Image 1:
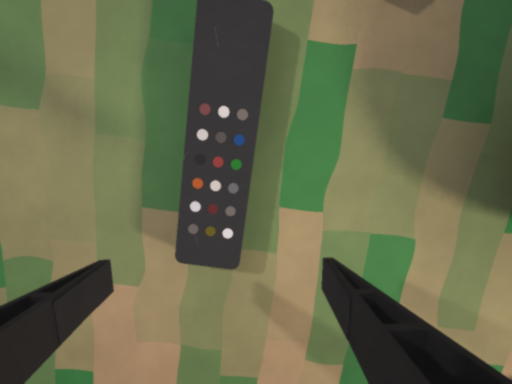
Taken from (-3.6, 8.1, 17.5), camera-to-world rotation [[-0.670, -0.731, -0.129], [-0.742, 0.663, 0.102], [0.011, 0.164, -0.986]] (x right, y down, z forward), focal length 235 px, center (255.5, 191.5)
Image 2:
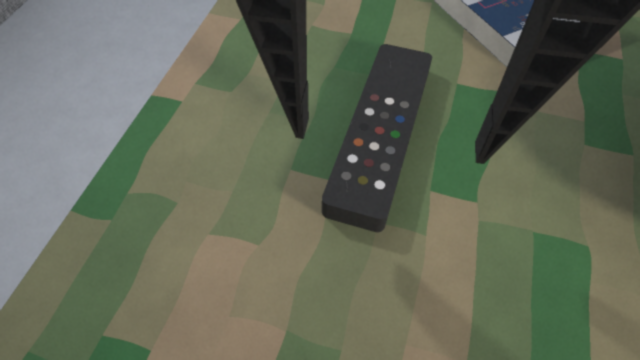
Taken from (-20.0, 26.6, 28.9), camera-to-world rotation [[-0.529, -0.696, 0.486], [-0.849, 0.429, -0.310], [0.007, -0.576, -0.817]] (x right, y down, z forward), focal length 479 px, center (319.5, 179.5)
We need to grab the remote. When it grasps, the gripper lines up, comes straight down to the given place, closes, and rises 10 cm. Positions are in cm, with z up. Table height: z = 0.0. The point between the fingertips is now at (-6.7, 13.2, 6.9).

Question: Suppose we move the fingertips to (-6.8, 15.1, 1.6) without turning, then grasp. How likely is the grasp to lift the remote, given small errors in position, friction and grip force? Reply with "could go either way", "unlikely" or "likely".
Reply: could go either way

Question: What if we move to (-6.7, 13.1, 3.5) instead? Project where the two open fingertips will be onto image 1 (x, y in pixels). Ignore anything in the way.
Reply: (146, 246) and (307, 244)

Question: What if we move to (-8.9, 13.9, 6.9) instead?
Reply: (136, 313) and (340, 311)
